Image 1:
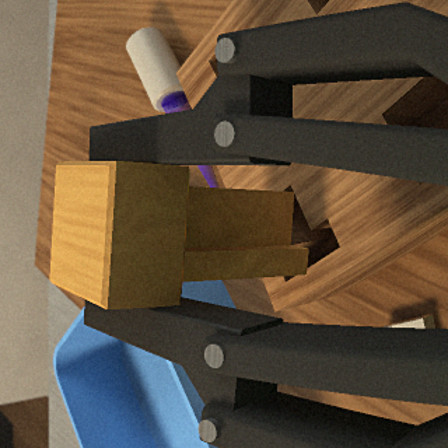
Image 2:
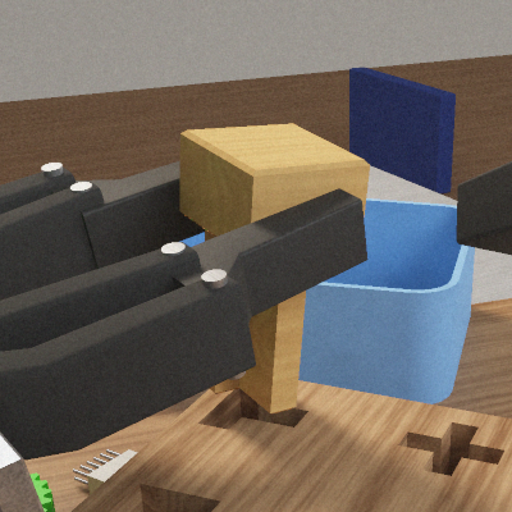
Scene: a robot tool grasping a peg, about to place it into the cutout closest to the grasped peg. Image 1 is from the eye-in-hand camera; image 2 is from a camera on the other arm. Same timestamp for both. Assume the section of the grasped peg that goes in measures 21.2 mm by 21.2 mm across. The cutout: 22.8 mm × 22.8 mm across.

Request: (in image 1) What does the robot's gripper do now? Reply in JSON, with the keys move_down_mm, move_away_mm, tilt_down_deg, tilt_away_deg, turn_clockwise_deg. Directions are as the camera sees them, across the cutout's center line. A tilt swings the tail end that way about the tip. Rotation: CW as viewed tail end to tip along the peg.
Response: {"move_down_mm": -0.1, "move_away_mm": -0.2, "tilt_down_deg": 5, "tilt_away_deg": -3, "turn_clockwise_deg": -32}
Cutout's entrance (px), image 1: (296, 228)
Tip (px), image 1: (284, 230)
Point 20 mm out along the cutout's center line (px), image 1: (245, 235)
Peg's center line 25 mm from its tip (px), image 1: (213, 230)
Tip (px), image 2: (259, 394)
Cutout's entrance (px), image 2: (260, 411)
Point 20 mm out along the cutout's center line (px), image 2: (256, 338)
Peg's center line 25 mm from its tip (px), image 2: (265, 302)
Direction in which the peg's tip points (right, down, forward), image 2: [-0.14, 0.84, 0.53]
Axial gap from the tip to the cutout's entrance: 5 mm
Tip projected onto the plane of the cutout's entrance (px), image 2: (260, 410)
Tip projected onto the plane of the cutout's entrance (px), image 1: (295, 228)
